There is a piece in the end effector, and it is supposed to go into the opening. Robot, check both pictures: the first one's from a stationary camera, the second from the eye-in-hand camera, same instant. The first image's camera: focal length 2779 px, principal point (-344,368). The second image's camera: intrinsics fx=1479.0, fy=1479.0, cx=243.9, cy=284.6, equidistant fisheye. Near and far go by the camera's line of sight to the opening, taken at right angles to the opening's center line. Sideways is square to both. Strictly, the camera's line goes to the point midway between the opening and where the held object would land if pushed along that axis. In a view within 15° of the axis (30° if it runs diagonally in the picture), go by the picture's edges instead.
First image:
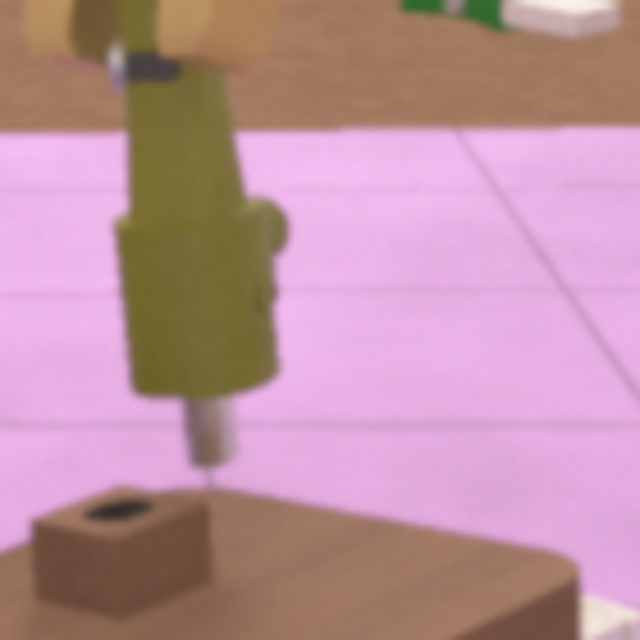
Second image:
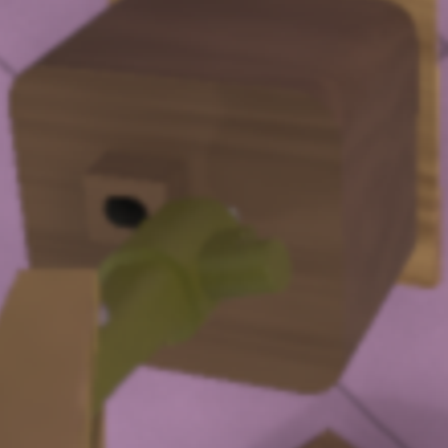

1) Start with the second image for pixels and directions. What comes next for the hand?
Turn the piece 17° clockwise, as seen from its tail end. Shift the piece 9 mm to the left and 9 mm away from the viewer. Then push it straight in.

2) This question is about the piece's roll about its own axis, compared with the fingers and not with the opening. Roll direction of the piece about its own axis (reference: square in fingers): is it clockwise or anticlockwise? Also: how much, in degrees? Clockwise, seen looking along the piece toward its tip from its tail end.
Unclear from this view: somewhere between 9° anticlockwise and 37° anticlockwise. I'd look again from closer, or from another side.

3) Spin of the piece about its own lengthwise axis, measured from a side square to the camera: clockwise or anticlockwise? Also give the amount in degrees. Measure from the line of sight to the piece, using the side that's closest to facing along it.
Can't tell exactly from this view: probably between 54° clockwise and 27° clockwise. A closer look or another angle would help.
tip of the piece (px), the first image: (213,460)
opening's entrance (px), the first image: (118,510)
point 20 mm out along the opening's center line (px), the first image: (100,246)
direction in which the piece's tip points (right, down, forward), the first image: [0.14, 0.97, 0.21]
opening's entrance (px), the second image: (125,212)
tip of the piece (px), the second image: (221,220)
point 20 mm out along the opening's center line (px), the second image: (45,296)
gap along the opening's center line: 1 mm
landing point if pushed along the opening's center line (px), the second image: (223,218)
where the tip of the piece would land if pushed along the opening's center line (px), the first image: (213,467)

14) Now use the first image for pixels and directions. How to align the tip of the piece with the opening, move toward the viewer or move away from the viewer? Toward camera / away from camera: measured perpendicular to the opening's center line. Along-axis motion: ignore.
toward

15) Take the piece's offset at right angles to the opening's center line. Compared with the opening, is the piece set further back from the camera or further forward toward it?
Further back
